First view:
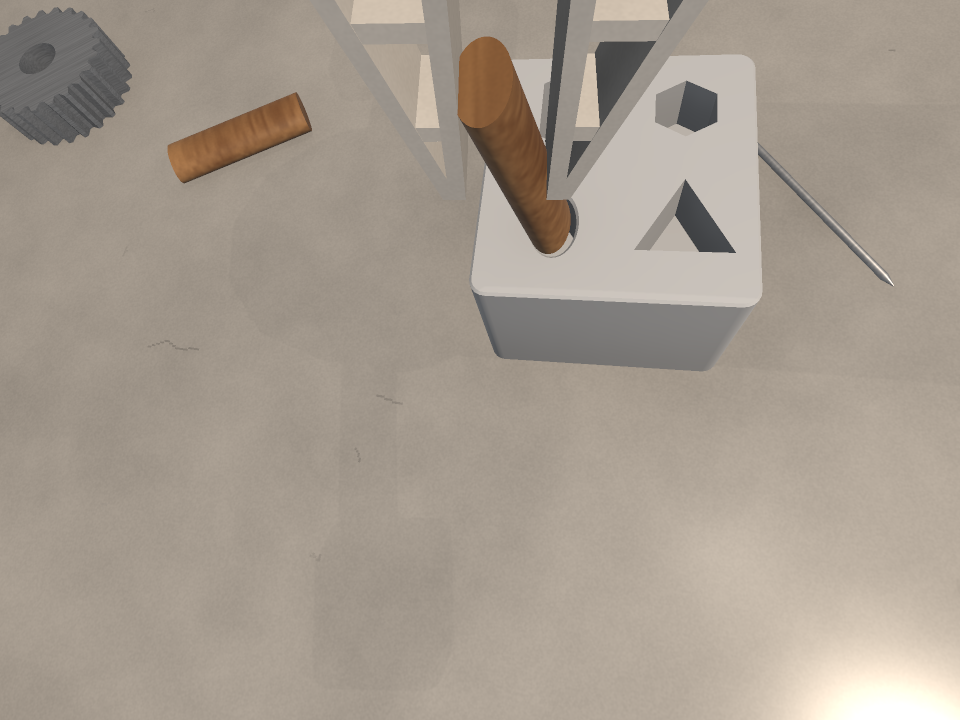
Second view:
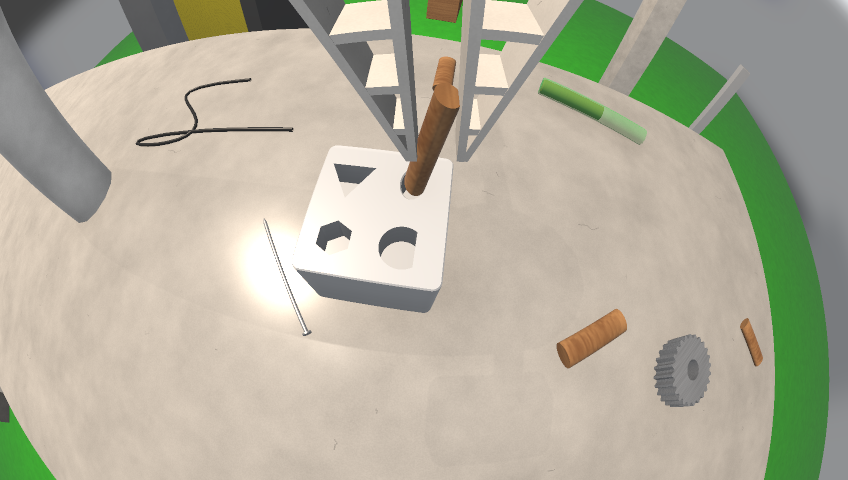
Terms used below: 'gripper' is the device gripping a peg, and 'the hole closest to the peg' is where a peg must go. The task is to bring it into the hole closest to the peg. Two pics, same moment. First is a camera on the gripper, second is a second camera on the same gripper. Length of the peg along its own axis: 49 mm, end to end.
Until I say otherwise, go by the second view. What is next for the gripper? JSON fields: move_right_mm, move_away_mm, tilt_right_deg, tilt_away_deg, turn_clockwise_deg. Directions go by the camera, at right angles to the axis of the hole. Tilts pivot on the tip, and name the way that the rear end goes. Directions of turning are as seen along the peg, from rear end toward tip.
{"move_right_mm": -1.1, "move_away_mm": -0.1, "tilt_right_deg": -10, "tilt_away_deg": -5, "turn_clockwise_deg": 6}
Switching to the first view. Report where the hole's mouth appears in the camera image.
[553, 223]
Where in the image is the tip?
[548, 220]
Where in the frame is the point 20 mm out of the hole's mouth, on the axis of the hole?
[550, 170]
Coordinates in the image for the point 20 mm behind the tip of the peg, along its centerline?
[527, 176]
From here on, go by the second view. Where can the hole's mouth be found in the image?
[412, 183]
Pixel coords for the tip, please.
[415, 182]
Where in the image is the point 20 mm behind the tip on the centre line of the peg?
[426, 151]
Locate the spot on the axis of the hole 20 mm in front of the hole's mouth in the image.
[414, 155]
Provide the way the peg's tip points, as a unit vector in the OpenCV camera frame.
[-0.26, 0.48, 0.84]
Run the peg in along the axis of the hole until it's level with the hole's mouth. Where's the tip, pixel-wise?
[414, 183]
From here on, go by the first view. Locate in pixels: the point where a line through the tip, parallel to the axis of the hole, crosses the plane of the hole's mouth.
[548, 223]
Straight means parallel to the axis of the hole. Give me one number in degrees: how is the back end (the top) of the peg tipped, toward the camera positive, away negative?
+4.6°
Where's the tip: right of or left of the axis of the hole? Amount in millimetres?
1 mm left
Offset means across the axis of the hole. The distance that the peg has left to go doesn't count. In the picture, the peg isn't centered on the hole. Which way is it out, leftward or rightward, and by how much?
Leftward, 1 mm
